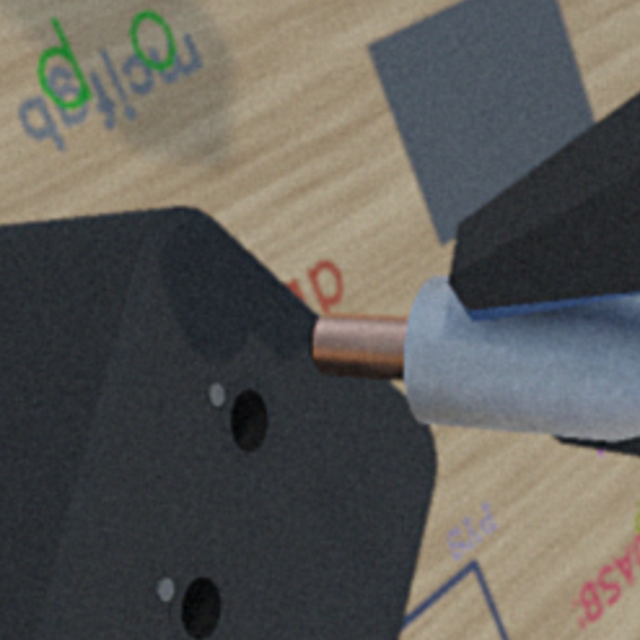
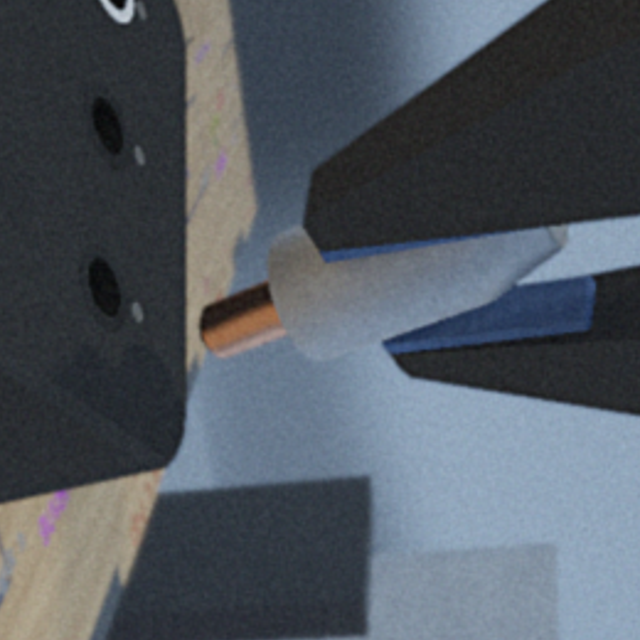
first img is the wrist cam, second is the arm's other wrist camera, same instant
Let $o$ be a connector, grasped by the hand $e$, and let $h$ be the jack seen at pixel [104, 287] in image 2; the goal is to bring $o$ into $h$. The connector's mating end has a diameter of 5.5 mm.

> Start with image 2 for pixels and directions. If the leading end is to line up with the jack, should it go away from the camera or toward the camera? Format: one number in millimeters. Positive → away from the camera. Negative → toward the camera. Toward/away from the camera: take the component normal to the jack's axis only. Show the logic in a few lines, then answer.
Image 2: leading end at (210, 333), jack at (104, 287)
Image 1: leading end at (319, 343), jack at (249, 420)
Let g be the gap along the axis, d the offset away from image 2's camera, and s the offset downward in image 2
s ≈ 7.1 mm
In image 2 it looks 8.7 mm out along the axis: 0.88 g + 0.47 d - 0.01 s = 8.7
In image 1 it looks 6.3 mm out along the axis: 0.79 g - 0.6 d - 0.11 s = 6.3
Solving: g = 9.6 mm, d = 0.8 mm
Answer: -0.8

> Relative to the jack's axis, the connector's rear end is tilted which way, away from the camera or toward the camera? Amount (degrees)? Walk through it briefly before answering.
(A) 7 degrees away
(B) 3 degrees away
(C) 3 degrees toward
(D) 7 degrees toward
If it were straight, the connector would be seen about 66° from end-on
It's seen about 59° from end-on
Its rear end leans 66 - 59 = 7° toward the camera, so its leading end points away from the camera
Answer: D

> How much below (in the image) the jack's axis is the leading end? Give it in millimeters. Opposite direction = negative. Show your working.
Leading end at (210, 333), jack at (104, 287)
Gap along the axis ≈ 9.5 mm
Pushed straight in, it lands at (127, 356)
Its miss has a component of 72.4 px down in the image
Scale that way ≈ 10.21 px/mm
Offset = 72.4 / 10.21 = 7.1 mm
Answer: 7.1

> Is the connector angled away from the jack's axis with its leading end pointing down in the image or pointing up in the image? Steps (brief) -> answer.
Leading end at (210, 333)
20 mm back along its center line: (389, 263)
If it were straight, that would be at (404, 281)
The difference has a component of 21.6 px up in the image
At about 11.41 px/mm, that's 21.6 / 11.41 = 1.9 mm
Its rear end leans asin(1.9 / 20) = 5° that way, so its leading end points down in the image
Answer: Down
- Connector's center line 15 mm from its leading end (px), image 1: (475, 353)
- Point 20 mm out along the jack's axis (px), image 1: (429, 422)
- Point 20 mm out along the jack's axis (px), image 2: (286, 232)
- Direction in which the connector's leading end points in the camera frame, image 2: [-0.79, 0.17, 0.59]
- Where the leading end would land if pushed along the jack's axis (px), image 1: (235, 345)
